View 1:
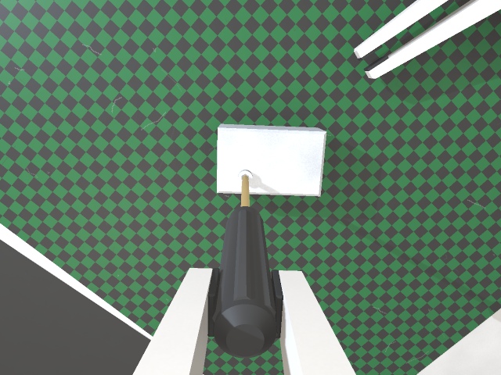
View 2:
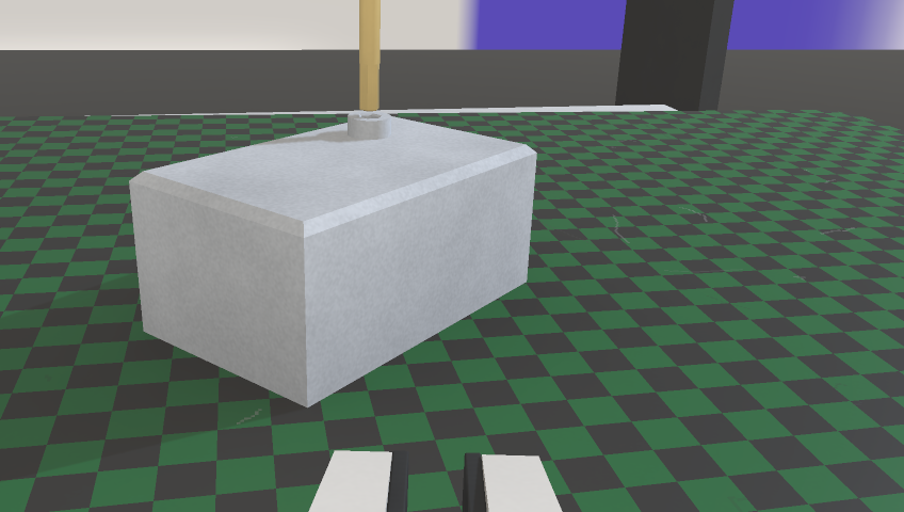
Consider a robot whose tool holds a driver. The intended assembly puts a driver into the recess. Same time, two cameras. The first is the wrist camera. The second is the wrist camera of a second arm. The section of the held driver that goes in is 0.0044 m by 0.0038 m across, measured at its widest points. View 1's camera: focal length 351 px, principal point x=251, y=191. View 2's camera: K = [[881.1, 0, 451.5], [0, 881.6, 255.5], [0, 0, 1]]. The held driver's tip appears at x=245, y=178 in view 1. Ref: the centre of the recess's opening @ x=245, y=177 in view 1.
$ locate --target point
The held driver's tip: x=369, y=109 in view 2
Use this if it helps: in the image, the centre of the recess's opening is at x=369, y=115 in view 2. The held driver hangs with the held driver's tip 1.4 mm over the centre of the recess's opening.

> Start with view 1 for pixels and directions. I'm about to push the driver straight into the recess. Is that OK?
Yes. It's lined up and straight, so guide it straight in.
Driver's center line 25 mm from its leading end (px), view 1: x=245, y=188
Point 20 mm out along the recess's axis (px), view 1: x=245, y=185
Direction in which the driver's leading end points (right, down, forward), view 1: [-0.02, -0.26, 0.96]
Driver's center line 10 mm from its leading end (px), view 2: x=369, y=63
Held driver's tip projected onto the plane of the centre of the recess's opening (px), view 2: x=369, y=115
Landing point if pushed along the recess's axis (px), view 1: x=245, y=177
